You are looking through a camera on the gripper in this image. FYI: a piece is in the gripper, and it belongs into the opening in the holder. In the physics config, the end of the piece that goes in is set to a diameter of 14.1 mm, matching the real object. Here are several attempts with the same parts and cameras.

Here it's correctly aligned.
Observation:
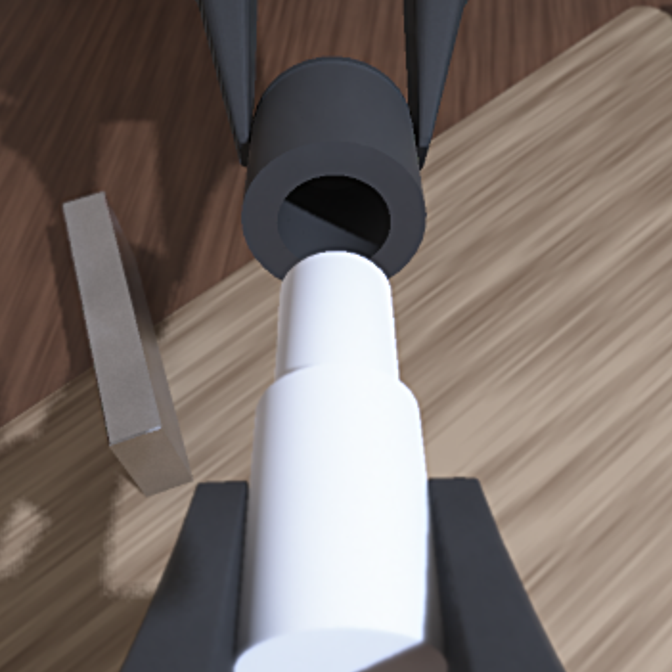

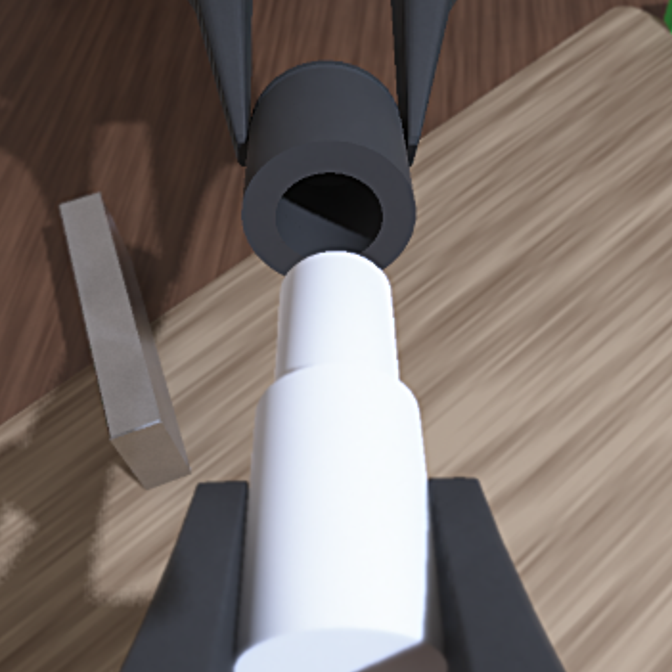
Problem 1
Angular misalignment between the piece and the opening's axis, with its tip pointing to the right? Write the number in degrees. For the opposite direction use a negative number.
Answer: 1

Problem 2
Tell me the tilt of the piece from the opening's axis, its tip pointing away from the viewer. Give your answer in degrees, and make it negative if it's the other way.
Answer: 0

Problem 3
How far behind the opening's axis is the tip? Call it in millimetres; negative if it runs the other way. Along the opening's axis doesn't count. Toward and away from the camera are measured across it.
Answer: -3
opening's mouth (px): (329, 219)
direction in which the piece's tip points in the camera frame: [-0.02, -0.72, 0.69]

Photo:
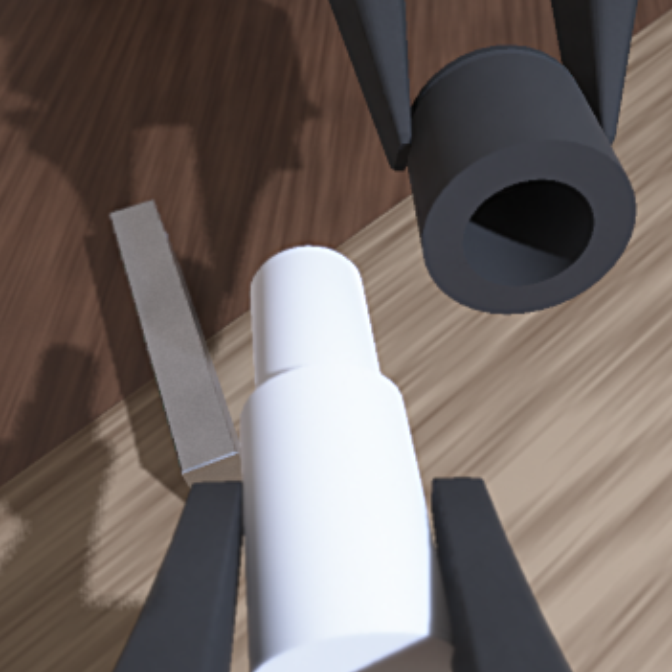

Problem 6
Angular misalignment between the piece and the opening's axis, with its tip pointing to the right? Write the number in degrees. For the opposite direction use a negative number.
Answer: -4

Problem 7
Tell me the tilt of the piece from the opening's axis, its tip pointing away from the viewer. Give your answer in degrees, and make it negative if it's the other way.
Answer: -3

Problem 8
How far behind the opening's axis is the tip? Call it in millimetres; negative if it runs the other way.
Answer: 1
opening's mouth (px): (527, 235)
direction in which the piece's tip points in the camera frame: [-0.12, -0.74, 0.66]

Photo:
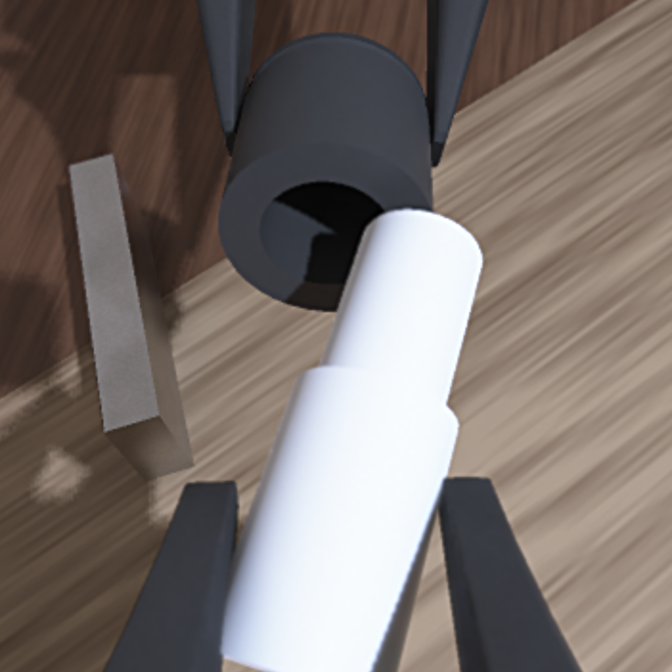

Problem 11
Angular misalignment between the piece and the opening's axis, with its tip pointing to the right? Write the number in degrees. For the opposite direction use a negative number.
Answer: 14

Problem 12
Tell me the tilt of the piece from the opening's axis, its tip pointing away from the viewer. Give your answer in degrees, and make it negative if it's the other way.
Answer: -15

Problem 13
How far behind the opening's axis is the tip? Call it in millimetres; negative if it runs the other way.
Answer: -1
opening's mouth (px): (326, 236)
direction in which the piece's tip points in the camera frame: [0.28, -0.87, 0.40]

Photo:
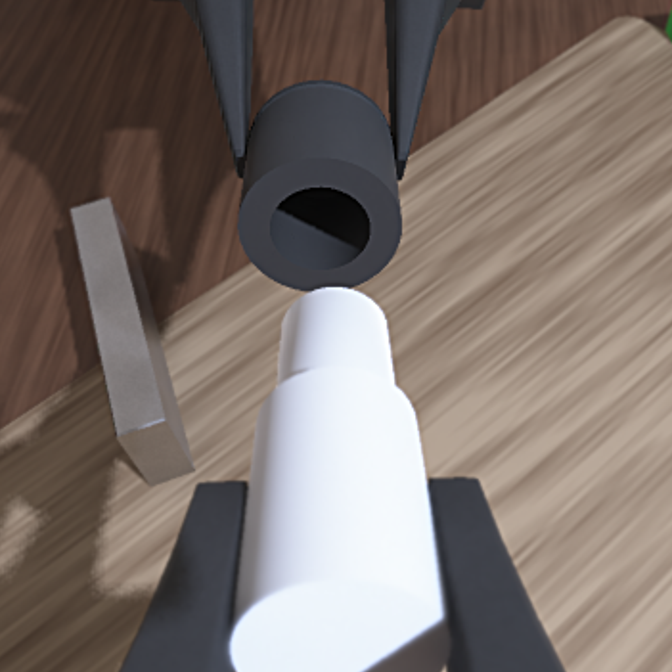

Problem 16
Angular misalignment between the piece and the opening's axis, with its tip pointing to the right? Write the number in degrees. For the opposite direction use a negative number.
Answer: 0

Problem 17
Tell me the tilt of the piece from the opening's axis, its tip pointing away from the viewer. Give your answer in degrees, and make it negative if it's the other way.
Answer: 11

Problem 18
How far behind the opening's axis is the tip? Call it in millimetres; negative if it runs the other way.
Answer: -3
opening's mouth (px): (320, 230)
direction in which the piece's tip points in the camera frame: [-0.02, -0.57, 0.82]

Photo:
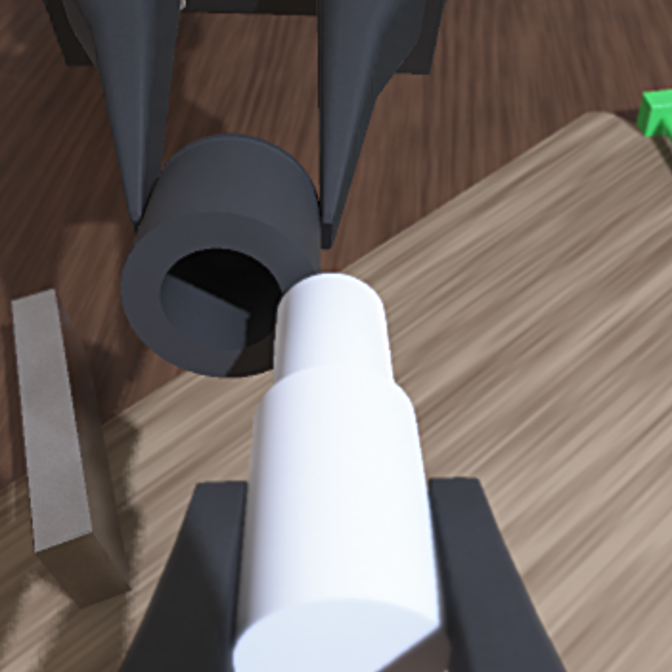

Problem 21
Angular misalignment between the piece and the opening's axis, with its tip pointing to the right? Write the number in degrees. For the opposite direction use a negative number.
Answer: 0

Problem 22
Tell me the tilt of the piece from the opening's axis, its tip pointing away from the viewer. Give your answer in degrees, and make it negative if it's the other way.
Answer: -1
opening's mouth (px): (222, 301)
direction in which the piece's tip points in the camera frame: [-0.04, -0.63, 0.78]

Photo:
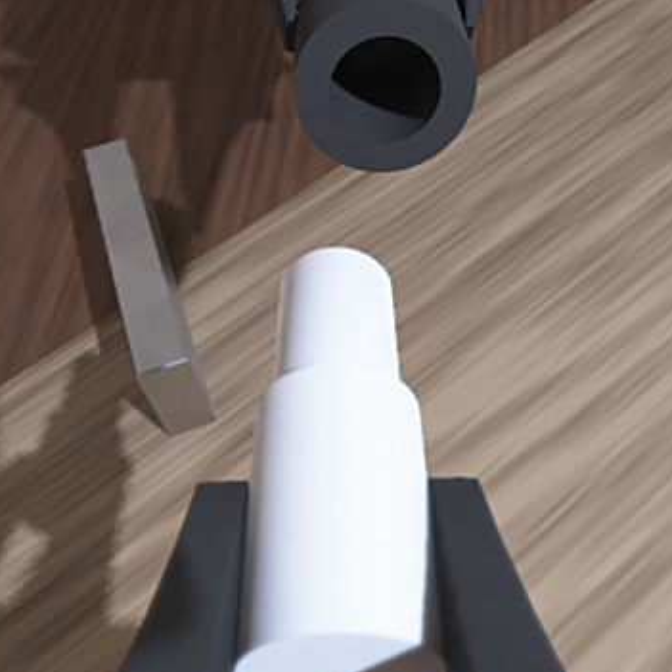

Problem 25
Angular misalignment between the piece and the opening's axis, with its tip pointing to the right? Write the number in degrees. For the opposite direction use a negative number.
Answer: 0

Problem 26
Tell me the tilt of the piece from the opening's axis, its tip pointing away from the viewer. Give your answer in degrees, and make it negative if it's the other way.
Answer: -1

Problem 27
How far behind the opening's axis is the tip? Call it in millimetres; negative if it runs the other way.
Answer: 11
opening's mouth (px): (384, 92)
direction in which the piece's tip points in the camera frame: [-0.02, -0.74, 0.67]

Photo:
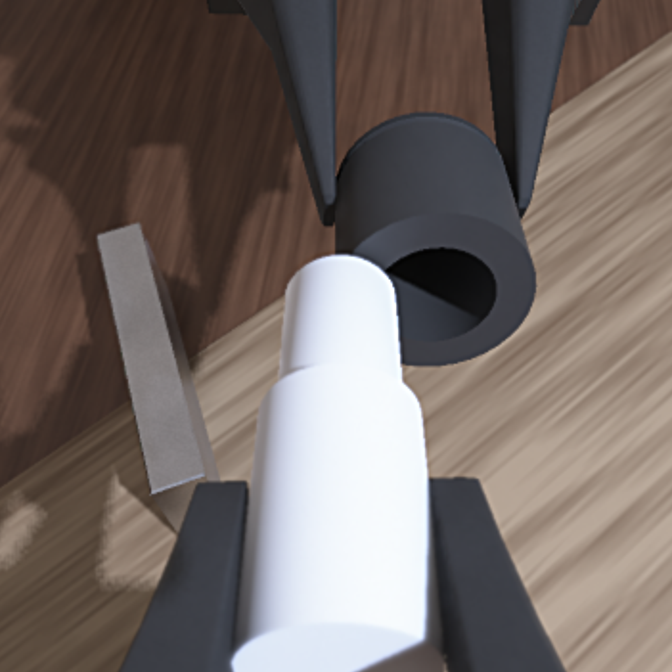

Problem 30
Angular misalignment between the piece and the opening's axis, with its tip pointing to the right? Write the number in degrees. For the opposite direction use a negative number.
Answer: 0

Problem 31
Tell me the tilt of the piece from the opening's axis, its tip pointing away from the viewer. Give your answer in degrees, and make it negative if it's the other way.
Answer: 1

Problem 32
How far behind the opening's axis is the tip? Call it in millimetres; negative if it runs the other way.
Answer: -2
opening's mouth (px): (435, 297)
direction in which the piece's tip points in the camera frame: [0.00, -0.71, 0.71]
